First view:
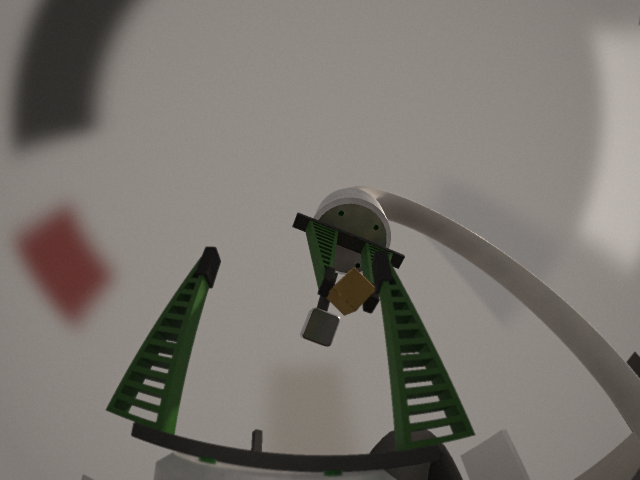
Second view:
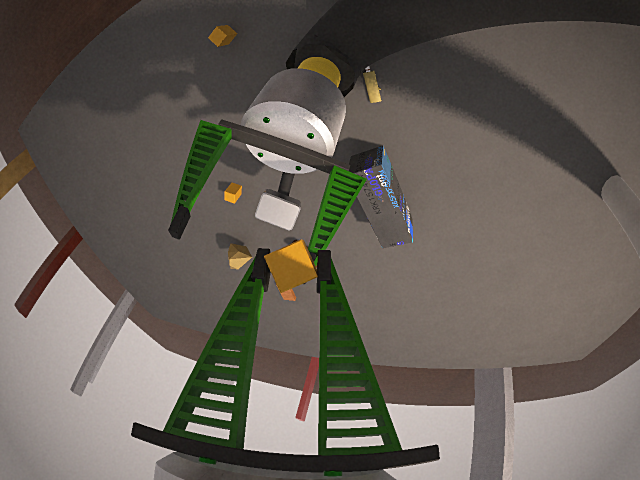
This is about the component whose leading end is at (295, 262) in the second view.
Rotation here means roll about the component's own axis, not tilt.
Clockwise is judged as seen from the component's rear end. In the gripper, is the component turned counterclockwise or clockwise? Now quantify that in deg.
counterclockwise, 25°

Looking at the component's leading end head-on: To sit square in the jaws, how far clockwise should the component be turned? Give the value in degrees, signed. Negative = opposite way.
-25

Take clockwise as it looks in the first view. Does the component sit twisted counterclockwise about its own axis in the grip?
no
